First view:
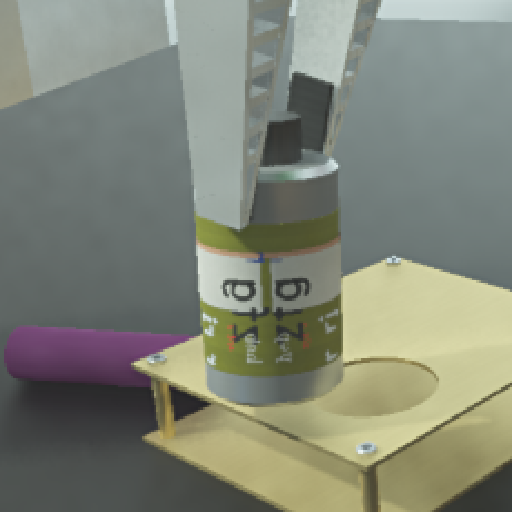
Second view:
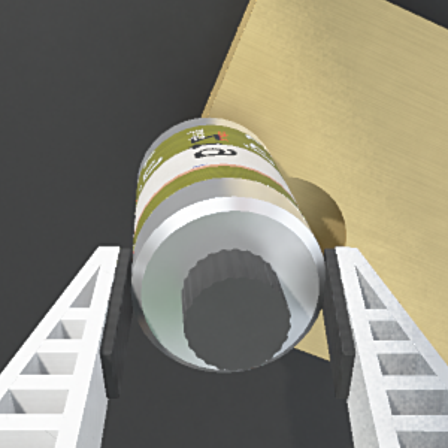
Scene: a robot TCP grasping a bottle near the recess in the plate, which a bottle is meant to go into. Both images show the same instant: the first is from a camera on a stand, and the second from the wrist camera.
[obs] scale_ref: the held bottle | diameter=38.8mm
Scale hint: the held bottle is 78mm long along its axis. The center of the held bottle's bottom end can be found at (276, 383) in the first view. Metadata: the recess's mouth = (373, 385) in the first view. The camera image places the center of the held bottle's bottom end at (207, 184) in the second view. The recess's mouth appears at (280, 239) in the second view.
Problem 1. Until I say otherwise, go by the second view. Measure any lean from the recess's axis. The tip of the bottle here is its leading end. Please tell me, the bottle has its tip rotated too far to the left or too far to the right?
Too far to the left.
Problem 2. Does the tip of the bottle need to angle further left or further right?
Further right
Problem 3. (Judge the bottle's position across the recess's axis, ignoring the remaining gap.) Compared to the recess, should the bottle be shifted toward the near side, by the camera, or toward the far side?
Toward the far side, 22.4 mm.
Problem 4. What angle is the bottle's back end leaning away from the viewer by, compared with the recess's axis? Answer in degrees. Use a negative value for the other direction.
1
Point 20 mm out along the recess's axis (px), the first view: (369, 326)
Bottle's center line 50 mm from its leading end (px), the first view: (268, 216)
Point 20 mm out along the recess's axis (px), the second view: (286, 267)
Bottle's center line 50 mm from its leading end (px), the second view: (223, 259)
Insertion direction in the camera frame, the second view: [0.00, -0.38, 0.92]
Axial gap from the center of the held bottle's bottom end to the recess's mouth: 9.3 mm
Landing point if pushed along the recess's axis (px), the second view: (207, 174)
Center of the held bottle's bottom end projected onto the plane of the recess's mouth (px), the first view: (279, 411)
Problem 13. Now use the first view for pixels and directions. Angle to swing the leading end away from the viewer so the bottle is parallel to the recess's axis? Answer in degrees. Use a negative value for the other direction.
4
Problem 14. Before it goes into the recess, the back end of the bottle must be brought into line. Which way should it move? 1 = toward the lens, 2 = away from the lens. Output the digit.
1
